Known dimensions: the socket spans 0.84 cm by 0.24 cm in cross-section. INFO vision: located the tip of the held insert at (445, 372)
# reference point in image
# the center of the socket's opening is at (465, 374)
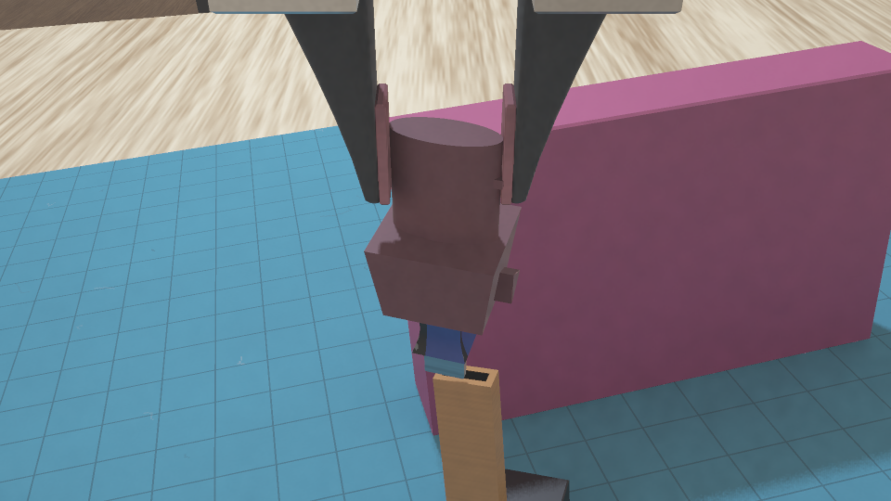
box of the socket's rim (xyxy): [441, 367, 489, 381]
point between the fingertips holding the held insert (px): (445, 192)
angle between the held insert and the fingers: 0.0°
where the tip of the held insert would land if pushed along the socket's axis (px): (446, 379)
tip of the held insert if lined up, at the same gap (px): (465, 367)
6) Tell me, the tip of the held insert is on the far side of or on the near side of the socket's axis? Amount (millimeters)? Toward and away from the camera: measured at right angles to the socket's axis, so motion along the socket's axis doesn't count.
near side, 1 mm
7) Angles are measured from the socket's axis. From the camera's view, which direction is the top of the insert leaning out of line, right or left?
Right
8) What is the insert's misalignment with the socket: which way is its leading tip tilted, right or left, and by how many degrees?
Left, 4.2 degrees
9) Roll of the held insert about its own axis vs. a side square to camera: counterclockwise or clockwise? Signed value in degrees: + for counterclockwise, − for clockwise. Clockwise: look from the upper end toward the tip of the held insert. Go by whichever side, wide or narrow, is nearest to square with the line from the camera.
-16.7
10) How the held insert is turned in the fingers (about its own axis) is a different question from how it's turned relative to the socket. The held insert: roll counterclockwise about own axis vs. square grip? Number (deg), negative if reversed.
-16.7
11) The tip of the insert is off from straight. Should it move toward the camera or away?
toward
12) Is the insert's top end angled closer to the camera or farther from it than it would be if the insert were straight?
It's angled closer to the camera.
